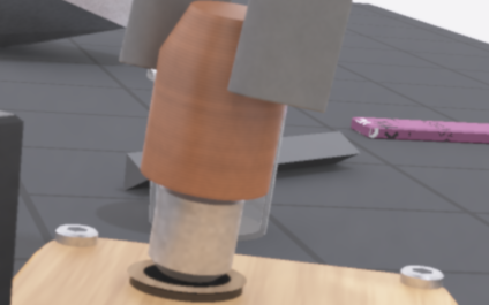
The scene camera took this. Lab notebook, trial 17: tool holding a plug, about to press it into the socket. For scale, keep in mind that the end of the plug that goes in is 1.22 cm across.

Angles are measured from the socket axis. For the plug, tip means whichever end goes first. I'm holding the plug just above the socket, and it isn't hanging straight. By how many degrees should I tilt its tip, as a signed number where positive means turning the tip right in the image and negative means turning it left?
4.3°
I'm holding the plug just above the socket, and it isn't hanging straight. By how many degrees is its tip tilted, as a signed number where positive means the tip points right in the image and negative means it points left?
-4.3°
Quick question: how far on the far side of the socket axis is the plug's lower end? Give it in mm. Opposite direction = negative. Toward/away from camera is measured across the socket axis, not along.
0.1
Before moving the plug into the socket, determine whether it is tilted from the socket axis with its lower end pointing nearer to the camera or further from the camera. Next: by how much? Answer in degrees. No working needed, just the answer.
Further, 4.5°
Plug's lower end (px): x=187, y=270
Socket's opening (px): x=187, y=275
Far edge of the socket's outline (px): x=188, y=263
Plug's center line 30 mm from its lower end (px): x=224, y=67
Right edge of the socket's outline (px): x=231, y=279
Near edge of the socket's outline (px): x=185, y=287
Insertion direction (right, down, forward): [-0.10, 0.96, 0.25]
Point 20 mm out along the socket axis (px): x=200, y=138
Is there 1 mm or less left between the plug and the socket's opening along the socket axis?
Yes
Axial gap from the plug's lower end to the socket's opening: 0.6 mm
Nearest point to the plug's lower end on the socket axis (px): x=187, y=271
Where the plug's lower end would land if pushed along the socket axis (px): x=187, y=274
